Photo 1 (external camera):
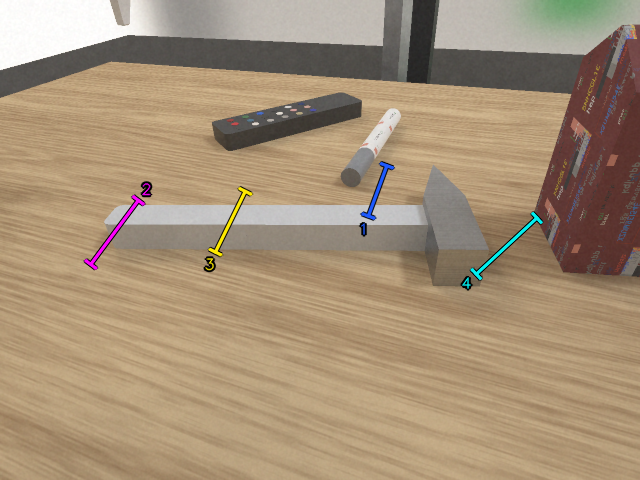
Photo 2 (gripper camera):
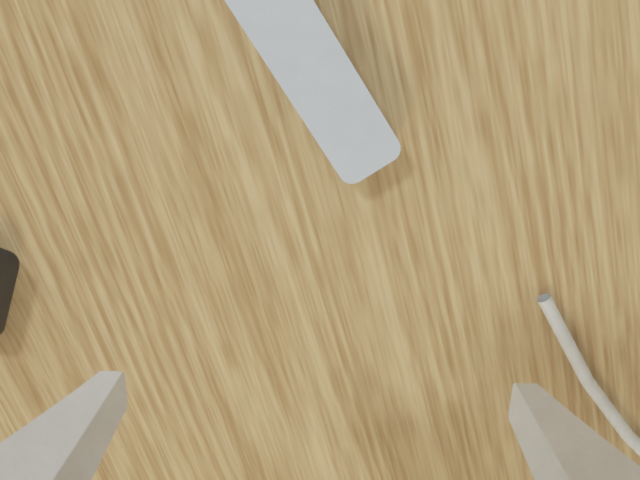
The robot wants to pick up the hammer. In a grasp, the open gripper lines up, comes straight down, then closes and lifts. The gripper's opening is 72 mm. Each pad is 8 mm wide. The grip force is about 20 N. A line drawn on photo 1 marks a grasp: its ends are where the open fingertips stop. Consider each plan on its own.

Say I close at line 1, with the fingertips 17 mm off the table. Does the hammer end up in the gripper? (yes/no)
no

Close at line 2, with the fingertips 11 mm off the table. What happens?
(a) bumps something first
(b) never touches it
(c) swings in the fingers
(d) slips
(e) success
c
